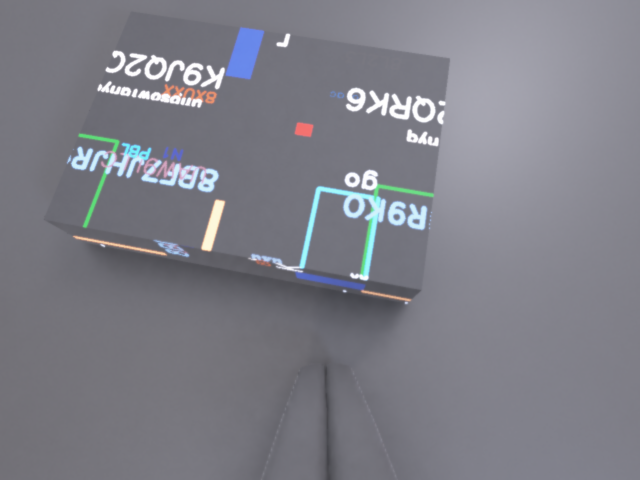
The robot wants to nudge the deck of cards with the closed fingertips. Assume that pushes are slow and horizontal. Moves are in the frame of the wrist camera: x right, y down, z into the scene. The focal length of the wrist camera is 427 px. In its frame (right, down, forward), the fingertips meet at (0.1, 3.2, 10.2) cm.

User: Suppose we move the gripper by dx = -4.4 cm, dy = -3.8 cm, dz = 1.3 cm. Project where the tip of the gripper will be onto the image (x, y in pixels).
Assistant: (160, 217)

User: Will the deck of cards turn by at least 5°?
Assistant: Yes

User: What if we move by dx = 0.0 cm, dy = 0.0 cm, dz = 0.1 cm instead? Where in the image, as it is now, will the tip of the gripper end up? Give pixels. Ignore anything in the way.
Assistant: (325, 372)

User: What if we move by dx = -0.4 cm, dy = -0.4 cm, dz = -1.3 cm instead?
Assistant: (308, 372)
